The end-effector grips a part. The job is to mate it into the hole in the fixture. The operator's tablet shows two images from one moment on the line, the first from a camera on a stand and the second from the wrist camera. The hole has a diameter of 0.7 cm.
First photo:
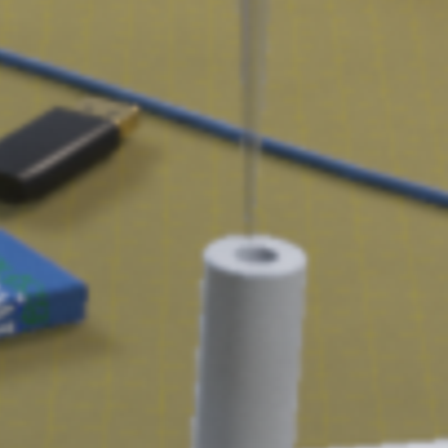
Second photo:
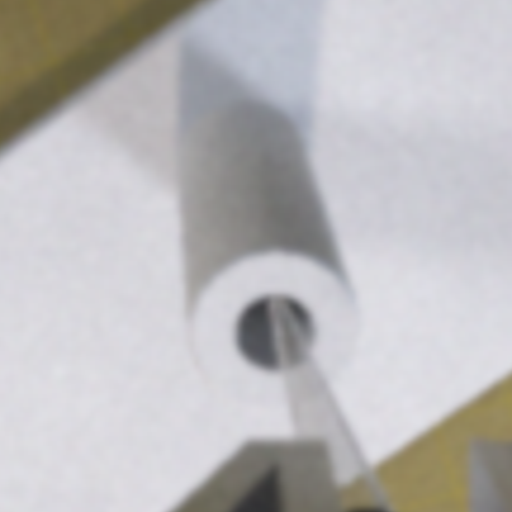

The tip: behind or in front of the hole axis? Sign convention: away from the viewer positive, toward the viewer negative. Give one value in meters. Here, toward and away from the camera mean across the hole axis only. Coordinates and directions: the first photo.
-0.0042
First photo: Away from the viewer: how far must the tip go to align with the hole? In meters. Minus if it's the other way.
0.0042
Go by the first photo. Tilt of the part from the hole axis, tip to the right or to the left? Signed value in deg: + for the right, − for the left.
3
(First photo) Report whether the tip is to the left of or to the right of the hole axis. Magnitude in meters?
0.0010 m left
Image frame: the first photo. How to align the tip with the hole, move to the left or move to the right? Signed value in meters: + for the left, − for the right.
-0.0010
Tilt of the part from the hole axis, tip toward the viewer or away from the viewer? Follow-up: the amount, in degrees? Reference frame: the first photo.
1° away
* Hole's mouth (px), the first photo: (255, 254)
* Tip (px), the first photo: (249, 240)
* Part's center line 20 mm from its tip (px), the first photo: (252, 107)
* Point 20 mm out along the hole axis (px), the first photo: (264, 122)
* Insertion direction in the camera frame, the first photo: [-0.06, 0.98, 0.20]
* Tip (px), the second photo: (276, 300)
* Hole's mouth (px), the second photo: (275, 333)
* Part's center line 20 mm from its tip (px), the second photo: (307, 391)
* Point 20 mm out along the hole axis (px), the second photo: (294, 431)
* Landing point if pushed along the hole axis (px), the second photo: (273, 284)
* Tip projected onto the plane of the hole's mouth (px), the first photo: (247, 265)
